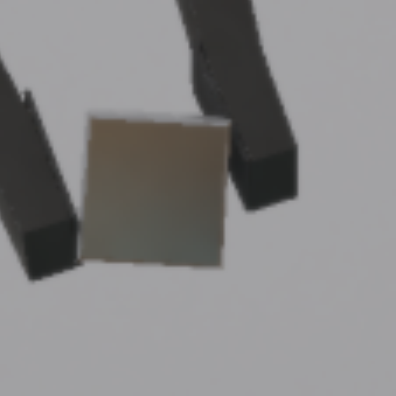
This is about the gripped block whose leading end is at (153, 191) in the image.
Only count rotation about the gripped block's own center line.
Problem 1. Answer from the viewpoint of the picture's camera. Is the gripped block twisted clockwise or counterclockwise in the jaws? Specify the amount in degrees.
clockwise, 20 deg

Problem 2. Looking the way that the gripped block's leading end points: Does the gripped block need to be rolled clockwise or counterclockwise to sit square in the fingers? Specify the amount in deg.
clockwise, 20 deg

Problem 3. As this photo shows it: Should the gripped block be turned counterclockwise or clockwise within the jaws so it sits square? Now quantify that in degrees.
counterclockwise, 20 deg

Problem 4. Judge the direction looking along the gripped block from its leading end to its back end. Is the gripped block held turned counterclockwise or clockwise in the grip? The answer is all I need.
clockwise
